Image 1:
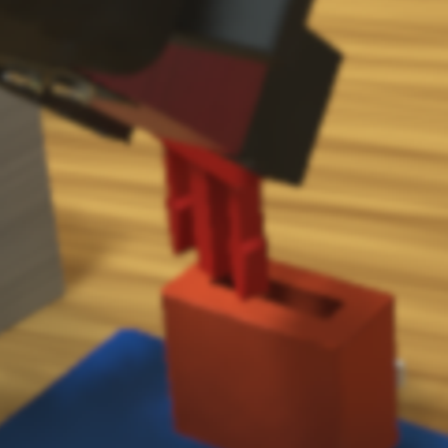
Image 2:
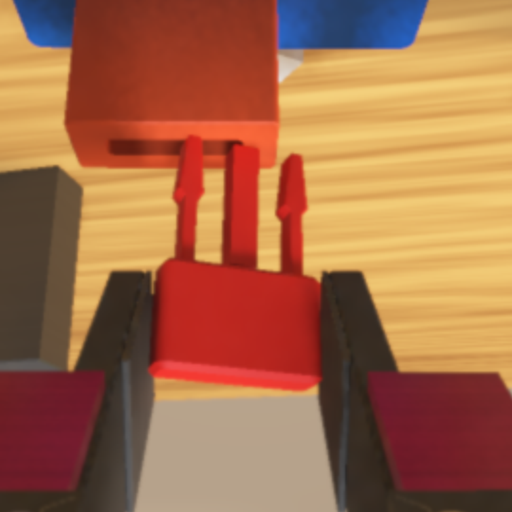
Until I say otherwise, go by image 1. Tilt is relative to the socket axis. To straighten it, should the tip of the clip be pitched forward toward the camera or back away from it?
The tip should be pitched forward toward the camera.

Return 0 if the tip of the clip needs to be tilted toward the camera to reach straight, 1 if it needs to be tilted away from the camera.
0

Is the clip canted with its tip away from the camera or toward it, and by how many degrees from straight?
Tip away from the camera, 2.0°

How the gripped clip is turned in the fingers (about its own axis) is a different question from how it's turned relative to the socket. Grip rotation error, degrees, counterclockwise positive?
-18.3°

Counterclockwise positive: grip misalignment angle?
-18.3°

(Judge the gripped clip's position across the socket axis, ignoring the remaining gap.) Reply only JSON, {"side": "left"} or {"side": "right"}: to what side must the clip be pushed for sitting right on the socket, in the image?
{"side": "right"}

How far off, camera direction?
7.9 mm too far from the camera.

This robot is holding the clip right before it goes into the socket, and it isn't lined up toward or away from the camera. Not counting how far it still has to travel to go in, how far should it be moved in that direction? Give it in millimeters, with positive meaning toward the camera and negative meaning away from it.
+7.9 mm

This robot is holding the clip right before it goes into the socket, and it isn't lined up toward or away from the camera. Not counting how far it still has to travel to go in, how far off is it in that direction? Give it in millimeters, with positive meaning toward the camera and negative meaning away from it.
-7.9 mm

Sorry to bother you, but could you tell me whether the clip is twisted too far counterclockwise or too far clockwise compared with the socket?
Clockwise
